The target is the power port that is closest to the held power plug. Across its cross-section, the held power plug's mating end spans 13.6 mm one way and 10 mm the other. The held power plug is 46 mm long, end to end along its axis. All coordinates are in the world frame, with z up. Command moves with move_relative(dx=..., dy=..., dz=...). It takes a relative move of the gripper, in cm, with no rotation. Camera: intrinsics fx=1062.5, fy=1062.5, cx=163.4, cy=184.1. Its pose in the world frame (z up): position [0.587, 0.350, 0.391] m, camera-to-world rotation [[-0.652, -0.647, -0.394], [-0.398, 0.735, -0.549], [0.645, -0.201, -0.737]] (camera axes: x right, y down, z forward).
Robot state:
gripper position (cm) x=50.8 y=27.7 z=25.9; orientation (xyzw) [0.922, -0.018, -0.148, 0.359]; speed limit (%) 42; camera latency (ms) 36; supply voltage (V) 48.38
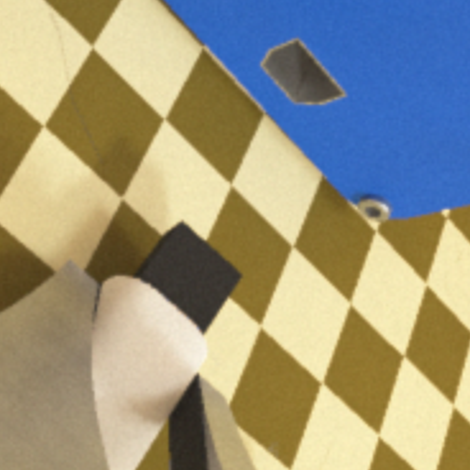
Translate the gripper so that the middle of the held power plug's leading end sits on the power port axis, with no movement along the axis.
move_relative(dx=0.0, dy=0.0, dz=0.4)

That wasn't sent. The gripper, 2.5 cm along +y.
move_relative(dx=0.0, dy=2.5, dz=0.0)

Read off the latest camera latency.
36 ms
